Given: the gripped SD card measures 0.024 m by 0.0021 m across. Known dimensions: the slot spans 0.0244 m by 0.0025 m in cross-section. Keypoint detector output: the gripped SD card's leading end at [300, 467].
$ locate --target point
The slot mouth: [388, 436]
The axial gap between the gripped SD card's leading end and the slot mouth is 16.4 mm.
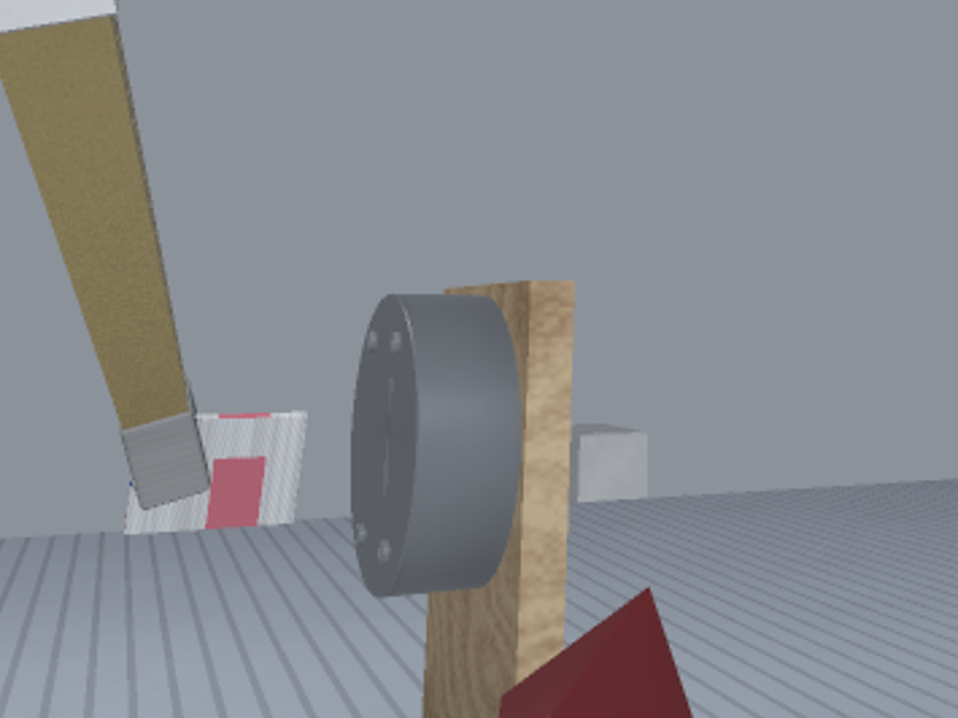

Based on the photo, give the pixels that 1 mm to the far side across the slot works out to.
1.1
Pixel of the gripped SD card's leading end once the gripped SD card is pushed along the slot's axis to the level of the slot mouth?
[379, 463]
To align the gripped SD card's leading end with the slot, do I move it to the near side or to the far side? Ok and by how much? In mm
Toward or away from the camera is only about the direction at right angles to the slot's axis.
Can't tell exactly from this view: probably between 10.0 mm to the near side and 1.0 mm to the far side. I'd look again from closer, or from another side.
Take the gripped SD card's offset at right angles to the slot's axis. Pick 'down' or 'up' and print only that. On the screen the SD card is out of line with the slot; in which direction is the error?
down
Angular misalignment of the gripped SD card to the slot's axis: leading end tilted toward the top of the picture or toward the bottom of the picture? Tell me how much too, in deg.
0 degrees
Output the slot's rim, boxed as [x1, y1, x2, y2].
[383, 377, 392, 496]
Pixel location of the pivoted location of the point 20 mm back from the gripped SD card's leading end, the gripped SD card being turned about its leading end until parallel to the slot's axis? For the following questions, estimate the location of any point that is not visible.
[196, 472]
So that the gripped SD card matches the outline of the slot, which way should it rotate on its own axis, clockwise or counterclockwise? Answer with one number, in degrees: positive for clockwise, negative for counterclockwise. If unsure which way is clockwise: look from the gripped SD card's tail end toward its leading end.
-21
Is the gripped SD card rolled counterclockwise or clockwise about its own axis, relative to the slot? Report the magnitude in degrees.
21 degrees clockwise
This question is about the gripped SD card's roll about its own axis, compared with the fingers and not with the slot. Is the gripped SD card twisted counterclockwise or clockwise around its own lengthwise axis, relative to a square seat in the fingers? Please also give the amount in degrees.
0 degrees
